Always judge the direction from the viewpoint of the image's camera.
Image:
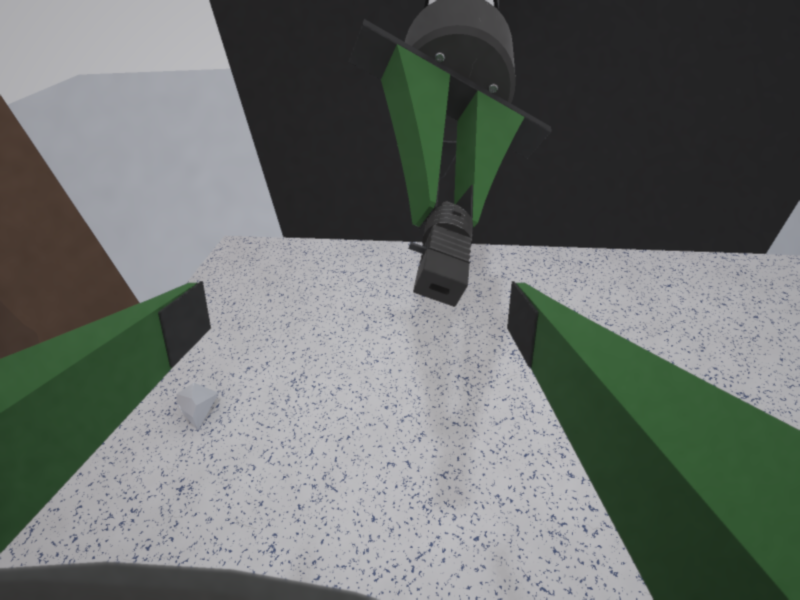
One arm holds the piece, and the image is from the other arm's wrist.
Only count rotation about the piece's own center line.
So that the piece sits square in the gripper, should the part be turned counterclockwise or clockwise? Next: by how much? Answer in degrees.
9 degrees clockwise
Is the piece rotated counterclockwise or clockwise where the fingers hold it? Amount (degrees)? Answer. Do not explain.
9 degrees counterclockwise
